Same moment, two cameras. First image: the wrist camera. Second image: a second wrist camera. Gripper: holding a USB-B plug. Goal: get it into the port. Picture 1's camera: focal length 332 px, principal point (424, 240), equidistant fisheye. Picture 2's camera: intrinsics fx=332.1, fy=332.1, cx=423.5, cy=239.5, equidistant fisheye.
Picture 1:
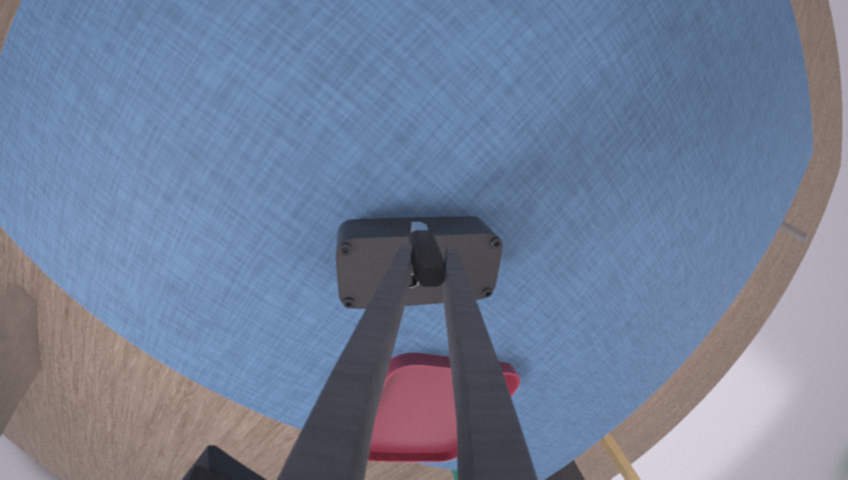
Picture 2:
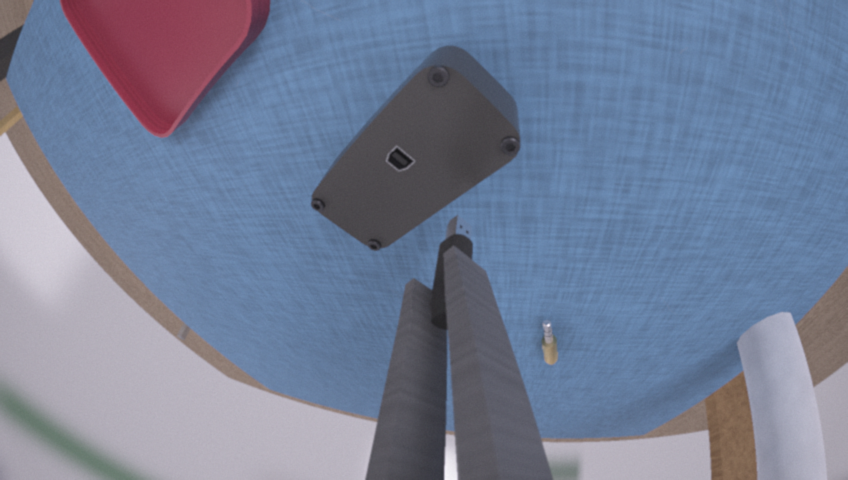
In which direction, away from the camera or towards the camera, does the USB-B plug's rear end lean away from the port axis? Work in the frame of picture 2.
towards
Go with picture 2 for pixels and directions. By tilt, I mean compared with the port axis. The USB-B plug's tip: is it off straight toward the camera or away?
Away, by 4.6°.
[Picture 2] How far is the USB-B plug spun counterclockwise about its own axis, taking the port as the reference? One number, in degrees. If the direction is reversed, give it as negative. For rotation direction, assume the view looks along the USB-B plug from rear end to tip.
0.0
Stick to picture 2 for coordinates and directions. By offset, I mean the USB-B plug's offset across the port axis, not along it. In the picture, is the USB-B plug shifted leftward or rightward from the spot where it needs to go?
It's shifted rightward.
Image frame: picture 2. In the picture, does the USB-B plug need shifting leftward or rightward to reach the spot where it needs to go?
It needs shifting leftward.
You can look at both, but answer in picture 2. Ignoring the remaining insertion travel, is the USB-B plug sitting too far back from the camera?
Yes.
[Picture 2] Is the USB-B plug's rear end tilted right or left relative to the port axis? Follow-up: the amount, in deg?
right, 2.1 degrees
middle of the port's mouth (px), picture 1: (410, 280)
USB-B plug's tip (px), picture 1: (418, 229)
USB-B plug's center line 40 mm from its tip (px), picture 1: (429, 270)
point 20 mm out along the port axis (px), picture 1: (417, 301)
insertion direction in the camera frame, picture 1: [-0.21, -0.42, 0.88]
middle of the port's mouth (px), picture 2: (399, 159)
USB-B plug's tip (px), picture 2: (458, 224)
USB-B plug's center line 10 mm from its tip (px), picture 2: (456, 241)
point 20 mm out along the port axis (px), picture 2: (384, 192)
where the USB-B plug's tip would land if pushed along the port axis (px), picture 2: (460, 213)
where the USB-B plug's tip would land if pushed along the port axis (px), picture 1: (416, 224)
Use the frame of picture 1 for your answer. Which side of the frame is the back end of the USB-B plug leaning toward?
Left
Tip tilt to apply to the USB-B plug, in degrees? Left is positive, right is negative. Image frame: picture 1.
+4.8°
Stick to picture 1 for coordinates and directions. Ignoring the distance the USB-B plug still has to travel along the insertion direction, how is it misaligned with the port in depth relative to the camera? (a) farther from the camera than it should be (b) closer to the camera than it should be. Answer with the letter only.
b
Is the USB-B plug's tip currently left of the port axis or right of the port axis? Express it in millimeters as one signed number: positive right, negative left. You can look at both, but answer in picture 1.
13.9
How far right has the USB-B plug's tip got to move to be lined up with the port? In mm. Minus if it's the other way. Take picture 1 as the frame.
-13.9
